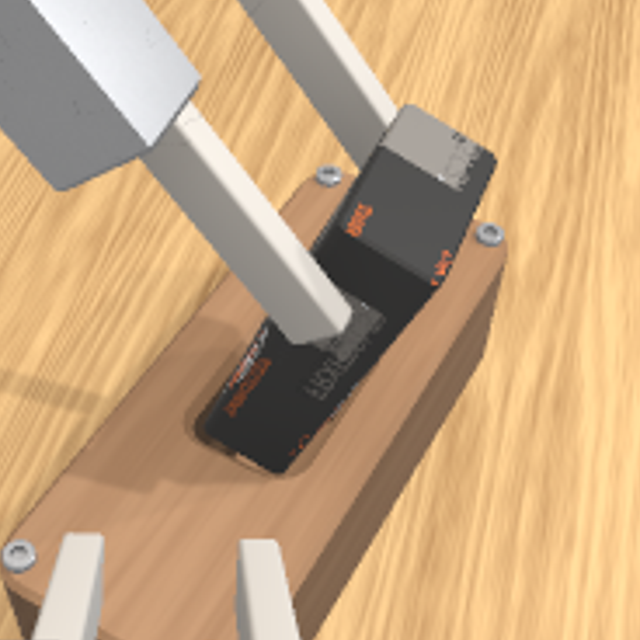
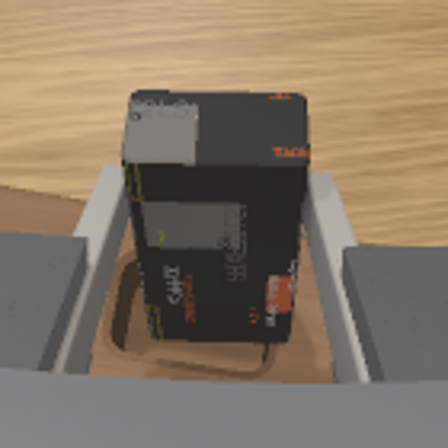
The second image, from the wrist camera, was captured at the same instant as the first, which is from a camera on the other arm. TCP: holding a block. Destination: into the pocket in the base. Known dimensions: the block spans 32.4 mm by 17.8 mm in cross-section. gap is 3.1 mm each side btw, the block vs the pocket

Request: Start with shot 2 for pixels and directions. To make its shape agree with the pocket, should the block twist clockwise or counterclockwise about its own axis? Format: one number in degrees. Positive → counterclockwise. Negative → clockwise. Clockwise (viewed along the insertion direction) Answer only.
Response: -7

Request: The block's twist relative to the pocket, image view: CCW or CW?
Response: CCW

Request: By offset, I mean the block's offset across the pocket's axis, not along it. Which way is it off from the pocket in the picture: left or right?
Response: Right

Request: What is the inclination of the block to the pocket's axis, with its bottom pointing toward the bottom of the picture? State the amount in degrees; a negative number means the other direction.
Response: 21

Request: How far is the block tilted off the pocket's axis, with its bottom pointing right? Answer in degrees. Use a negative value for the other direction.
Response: 1

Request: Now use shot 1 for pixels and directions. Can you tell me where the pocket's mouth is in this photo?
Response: (284, 386)

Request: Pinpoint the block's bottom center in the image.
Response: (272, 395)

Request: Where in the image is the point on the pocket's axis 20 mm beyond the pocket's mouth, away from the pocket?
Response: (286, 319)

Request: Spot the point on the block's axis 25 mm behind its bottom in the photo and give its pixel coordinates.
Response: (322, 327)

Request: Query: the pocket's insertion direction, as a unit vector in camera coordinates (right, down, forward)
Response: [0.02, 0.63, 0.77]

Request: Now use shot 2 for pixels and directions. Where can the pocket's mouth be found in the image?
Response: (193, 313)

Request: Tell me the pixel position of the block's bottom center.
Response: (220, 311)

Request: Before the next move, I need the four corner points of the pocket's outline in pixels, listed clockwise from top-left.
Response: (124, 253), (278, 278), (265, 373), (106, 347)

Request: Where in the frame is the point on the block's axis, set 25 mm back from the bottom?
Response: (219, 251)

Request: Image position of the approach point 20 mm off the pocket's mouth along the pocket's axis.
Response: (190, 299)

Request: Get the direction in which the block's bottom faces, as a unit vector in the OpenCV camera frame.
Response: [-0.02, 0.74, 0.67]

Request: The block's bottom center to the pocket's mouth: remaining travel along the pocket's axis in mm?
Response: 5 mm

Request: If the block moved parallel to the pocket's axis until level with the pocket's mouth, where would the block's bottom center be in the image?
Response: (220, 314)

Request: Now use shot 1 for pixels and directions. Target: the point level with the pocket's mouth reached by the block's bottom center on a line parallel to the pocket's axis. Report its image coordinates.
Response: (272, 410)
